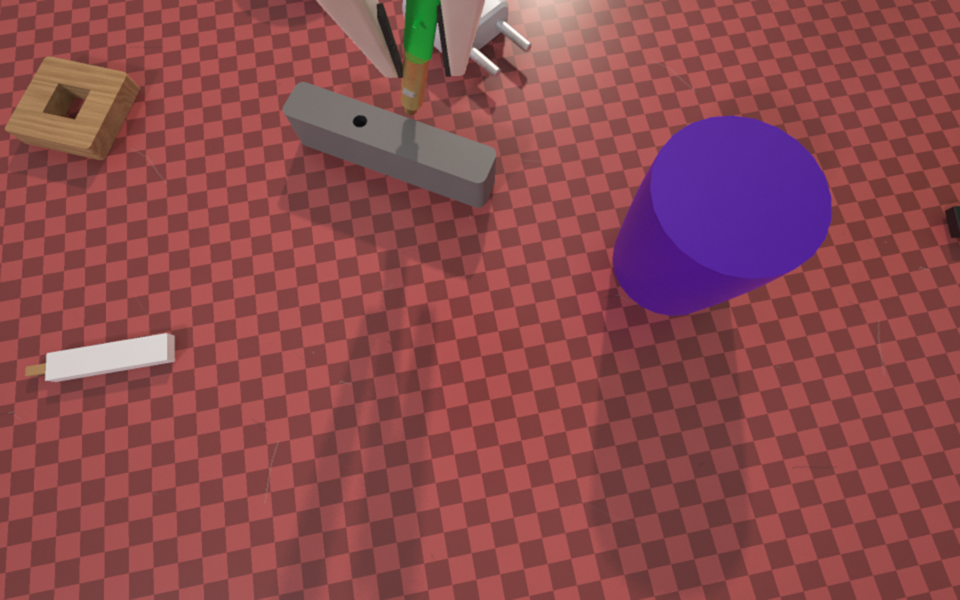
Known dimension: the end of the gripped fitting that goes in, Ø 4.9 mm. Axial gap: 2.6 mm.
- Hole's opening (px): (360, 121)
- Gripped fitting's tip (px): (410, 109)
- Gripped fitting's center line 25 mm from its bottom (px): (415, 72)
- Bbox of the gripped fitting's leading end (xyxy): [404, 103, 417, 115]
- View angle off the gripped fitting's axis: 27.6 deg
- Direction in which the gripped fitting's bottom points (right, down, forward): [-0.19, 0.12, 0.97]
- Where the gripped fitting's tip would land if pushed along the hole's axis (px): (411, 113)
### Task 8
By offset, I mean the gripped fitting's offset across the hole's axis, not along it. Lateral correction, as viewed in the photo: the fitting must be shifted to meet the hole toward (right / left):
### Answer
Left
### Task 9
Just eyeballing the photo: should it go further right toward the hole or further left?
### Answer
It should go further left.
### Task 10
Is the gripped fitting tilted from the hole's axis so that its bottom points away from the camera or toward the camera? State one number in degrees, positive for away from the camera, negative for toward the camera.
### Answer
11.8
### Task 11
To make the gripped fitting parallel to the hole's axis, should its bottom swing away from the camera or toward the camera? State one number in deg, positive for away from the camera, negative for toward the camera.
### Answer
-11.8
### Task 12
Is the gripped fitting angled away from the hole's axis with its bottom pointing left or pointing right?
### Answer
Left
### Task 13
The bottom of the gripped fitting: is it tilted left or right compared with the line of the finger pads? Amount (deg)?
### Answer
Left, 10.9 deg
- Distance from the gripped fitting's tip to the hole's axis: 20 mm
